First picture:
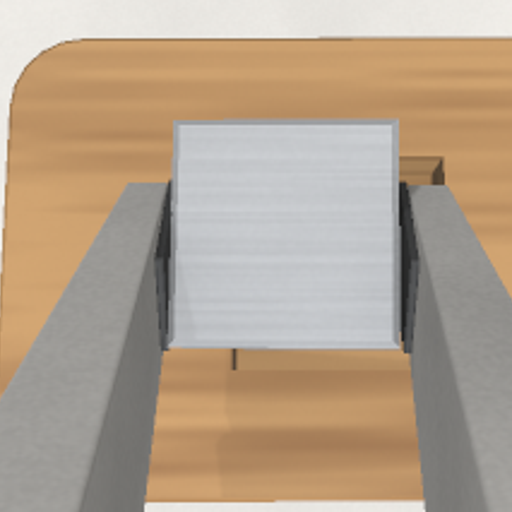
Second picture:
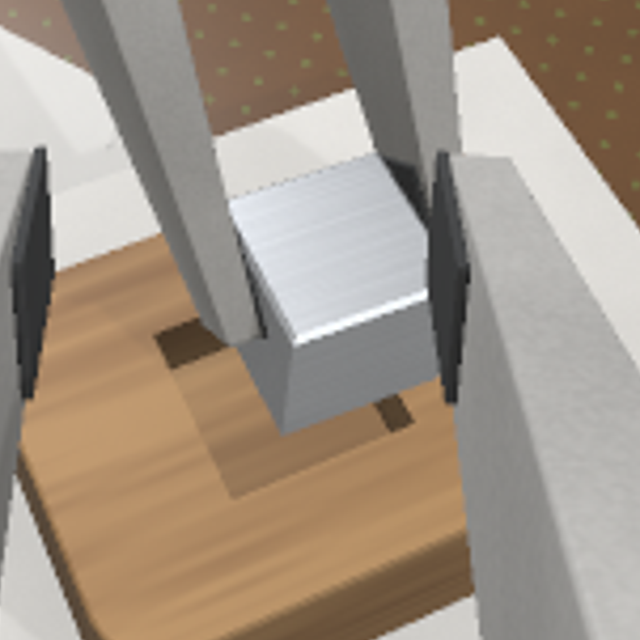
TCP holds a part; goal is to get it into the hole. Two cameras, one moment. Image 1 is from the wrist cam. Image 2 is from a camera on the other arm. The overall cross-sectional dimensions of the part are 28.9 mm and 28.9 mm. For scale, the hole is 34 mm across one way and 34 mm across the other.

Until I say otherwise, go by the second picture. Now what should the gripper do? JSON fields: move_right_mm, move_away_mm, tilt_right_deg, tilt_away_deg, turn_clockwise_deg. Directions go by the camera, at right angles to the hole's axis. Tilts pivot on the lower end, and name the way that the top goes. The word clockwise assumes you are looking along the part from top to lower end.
{"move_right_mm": -6.4, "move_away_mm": -3.5, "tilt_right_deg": -1, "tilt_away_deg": -4, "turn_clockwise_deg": -1}
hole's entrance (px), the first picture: (340, 260)
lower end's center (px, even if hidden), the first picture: (294, 252)
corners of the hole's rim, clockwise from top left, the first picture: (233, 156), (443, 155), (451, 369), (231, 370)
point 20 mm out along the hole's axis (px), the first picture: (347, 242)
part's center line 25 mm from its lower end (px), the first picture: (285, 233)
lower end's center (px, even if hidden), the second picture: (322, 340)
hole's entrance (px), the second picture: (281, 378)
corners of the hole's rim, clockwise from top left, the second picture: (152, 334), (326, 267), (415, 423), (232, 500)
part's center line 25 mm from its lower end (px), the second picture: (336, 253)
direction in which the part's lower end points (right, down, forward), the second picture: [-0.05, 0.65, 0.76]
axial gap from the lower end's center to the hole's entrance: 8.2 mm
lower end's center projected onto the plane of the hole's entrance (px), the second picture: (320, 364)
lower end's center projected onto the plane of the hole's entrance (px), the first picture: (293, 259)
